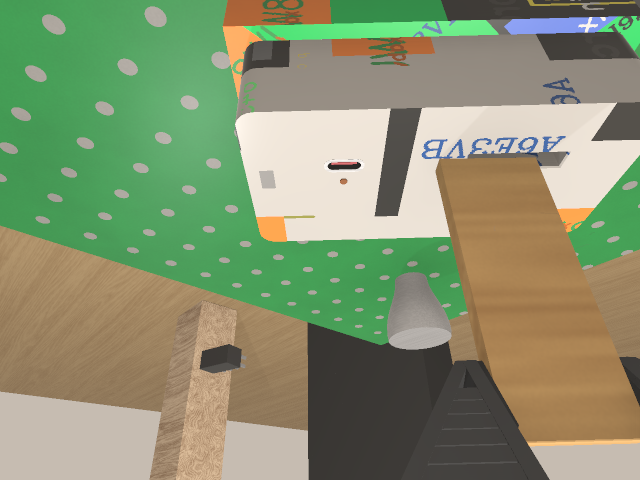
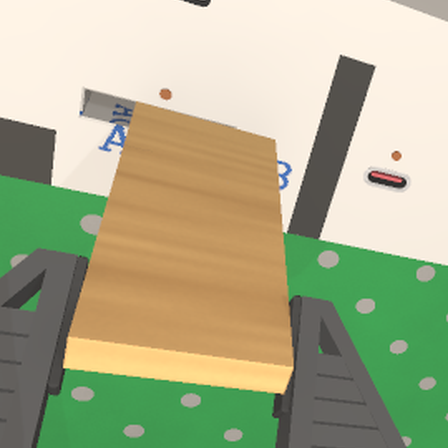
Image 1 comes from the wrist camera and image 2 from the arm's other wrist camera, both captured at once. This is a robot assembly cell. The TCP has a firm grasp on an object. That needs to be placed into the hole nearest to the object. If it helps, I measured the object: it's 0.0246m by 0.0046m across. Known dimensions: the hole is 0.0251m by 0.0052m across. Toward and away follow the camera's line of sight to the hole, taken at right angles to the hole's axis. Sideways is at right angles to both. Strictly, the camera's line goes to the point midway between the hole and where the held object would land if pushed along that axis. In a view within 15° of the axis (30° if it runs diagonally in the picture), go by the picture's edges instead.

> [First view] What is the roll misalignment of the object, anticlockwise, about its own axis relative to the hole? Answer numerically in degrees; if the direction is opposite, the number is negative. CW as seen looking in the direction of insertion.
-1.2

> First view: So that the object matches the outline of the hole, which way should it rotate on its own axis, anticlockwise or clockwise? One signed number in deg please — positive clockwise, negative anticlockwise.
-1.2
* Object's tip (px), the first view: [484, 163]
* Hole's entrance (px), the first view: [515, 161]
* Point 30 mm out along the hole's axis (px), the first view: [553, 261]
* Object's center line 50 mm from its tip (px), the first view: [545, 354]
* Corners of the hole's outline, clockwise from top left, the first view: [469, 155], [568, 152], [559, 166], [463, 169]
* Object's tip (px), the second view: [206, 131]
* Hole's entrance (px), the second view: [160, 122]
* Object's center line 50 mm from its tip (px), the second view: [191, 289]
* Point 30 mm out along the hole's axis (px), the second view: [143, 205]
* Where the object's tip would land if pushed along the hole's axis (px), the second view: [206, 131]
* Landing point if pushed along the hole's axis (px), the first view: [484, 163]

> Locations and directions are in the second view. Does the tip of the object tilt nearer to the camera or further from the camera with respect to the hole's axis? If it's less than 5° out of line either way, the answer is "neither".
neither
